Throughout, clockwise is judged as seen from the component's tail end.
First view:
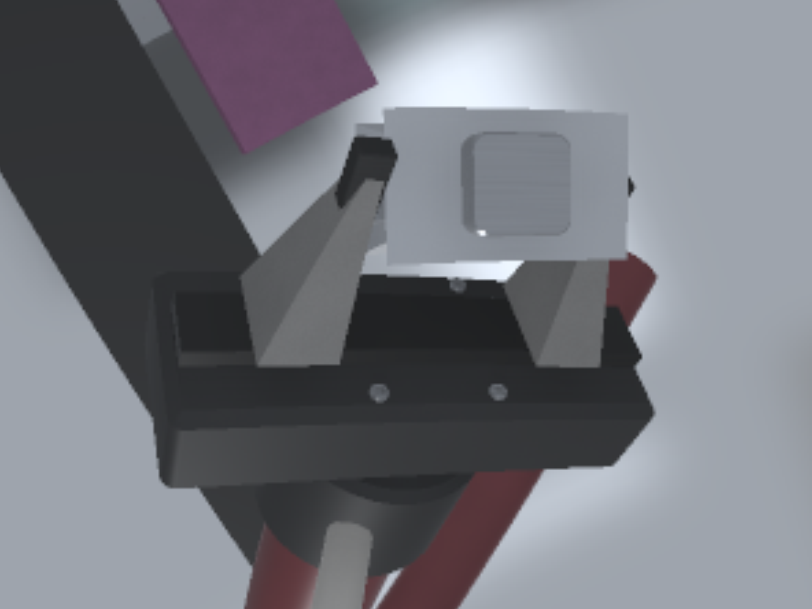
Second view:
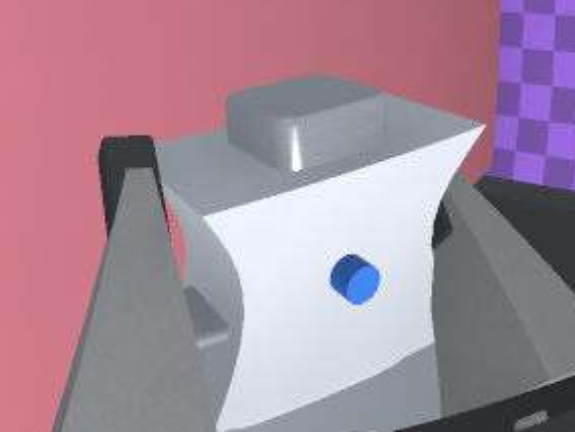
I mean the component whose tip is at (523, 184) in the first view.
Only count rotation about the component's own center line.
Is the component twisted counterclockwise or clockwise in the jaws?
Clockwise

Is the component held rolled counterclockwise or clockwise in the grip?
Clockwise
